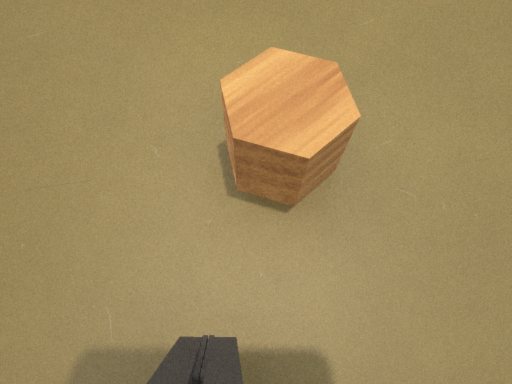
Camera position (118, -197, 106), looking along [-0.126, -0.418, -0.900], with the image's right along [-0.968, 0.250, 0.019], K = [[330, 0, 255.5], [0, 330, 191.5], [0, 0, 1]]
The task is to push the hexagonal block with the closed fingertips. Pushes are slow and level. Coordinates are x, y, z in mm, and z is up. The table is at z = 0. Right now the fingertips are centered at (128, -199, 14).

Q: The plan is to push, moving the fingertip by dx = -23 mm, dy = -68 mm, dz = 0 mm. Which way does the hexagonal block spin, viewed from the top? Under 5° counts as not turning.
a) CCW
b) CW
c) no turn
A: b
